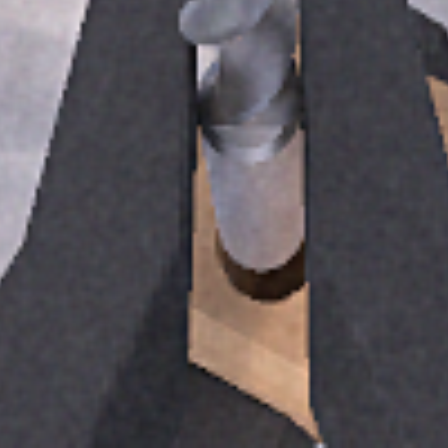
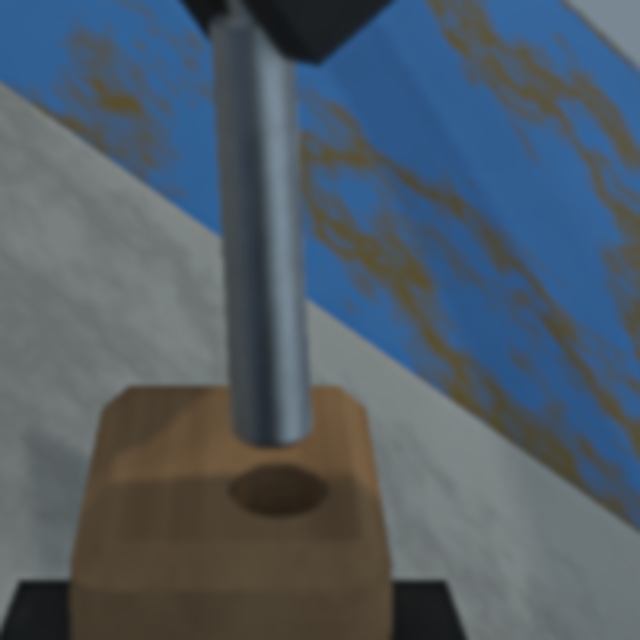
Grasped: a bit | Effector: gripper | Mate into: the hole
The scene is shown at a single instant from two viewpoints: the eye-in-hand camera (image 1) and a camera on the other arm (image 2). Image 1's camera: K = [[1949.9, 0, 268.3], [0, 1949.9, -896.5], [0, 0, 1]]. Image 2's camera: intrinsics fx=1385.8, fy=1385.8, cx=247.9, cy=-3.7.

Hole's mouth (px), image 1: [268, 241]
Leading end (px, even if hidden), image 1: [262, 221]
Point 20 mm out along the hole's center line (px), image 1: [222, 174]
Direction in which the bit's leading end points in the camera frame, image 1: [0.02, 0.65, 0.76]
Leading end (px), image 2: [271, 435]
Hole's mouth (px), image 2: [277, 487]
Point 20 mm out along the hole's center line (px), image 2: [278, 239]
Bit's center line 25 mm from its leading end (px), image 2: [255, 106]
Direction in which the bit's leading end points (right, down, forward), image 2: [0.05, 0.99, 0.10]
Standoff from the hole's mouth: 4.3 mm
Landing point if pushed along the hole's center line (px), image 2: [271, 488]
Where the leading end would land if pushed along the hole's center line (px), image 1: [271, 235]

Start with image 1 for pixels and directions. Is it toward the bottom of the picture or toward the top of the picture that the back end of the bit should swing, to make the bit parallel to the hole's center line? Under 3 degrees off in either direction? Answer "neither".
neither

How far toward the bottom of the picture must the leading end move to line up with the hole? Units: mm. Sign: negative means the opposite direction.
0.4

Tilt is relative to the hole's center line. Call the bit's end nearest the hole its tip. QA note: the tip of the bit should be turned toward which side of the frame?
Right

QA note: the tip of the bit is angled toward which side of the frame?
Left

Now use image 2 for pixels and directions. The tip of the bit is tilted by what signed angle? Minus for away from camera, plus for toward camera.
+7°

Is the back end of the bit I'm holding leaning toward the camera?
No.
